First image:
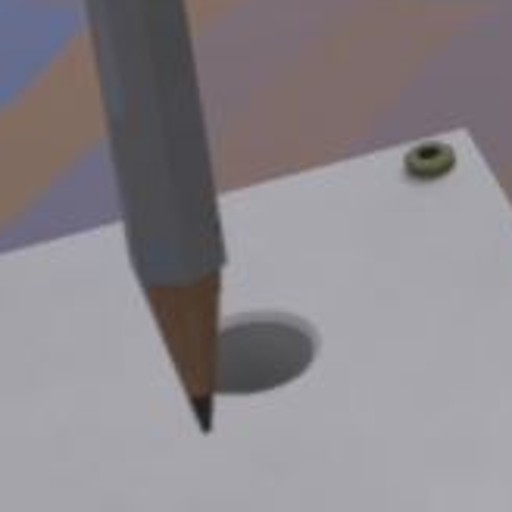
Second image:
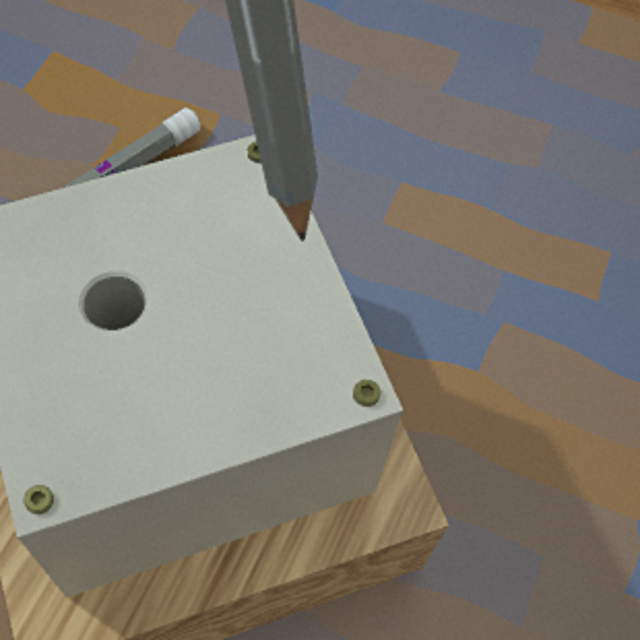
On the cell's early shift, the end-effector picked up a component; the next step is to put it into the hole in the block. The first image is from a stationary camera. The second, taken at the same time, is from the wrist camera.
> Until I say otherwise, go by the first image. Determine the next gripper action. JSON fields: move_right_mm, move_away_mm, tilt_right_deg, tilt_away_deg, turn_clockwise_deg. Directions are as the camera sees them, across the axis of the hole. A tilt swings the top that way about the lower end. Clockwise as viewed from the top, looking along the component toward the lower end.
{"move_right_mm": 5.5, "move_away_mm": 38.4, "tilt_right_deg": -2, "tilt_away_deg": -8, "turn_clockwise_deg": 0}
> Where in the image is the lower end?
(206, 430)
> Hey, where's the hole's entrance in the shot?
(249, 352)
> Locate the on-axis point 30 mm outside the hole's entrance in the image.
(201, 100)
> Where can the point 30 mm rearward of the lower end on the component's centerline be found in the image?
(156, 129)
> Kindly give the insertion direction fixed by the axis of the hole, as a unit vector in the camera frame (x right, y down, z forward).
[0.15, 0.89, 0.43]
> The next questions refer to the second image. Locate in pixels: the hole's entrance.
(113, 300)
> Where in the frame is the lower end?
(302, 239)
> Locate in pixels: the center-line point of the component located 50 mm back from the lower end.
(268, 46)
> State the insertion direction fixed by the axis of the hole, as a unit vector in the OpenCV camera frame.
[0.01, 0.46, 0.89]
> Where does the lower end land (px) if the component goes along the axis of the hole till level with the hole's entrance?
(299, 289)
